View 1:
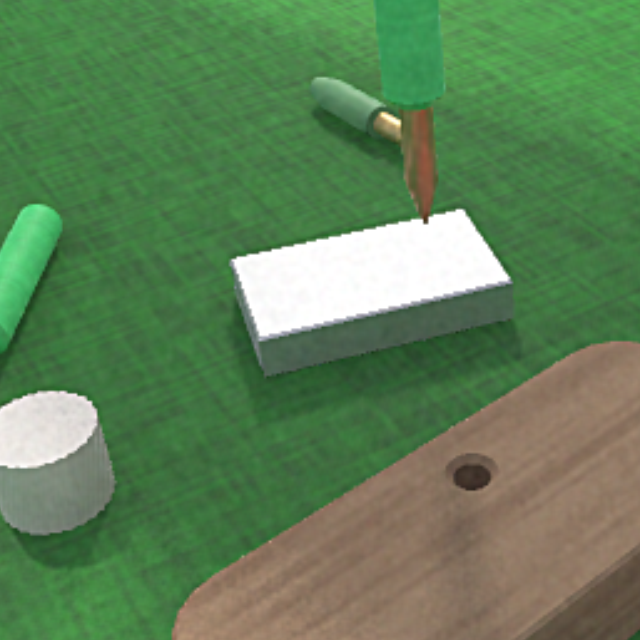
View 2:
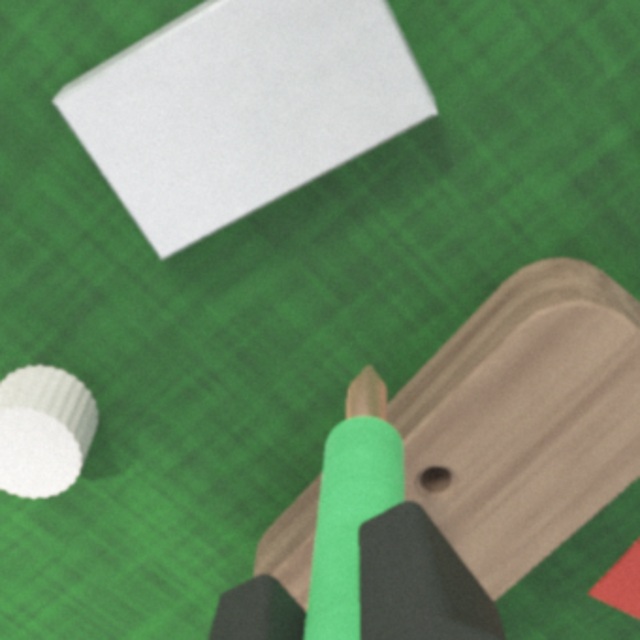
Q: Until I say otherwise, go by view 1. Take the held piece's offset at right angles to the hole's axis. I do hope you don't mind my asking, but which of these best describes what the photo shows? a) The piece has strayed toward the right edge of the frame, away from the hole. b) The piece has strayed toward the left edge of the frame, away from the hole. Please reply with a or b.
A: b
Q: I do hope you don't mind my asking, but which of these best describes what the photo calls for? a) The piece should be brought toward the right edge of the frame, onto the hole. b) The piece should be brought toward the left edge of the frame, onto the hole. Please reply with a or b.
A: a
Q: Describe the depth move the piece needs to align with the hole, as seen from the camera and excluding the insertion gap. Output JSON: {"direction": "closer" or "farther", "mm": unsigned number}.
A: {"direction": "closer", "mm": 36.9}
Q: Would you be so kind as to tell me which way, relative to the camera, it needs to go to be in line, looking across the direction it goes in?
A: Toward the camera
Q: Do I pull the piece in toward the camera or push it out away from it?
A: Pull it in toward the camera, 36.9 mm.
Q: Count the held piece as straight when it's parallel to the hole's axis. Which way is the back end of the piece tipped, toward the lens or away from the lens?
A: Away from the lens
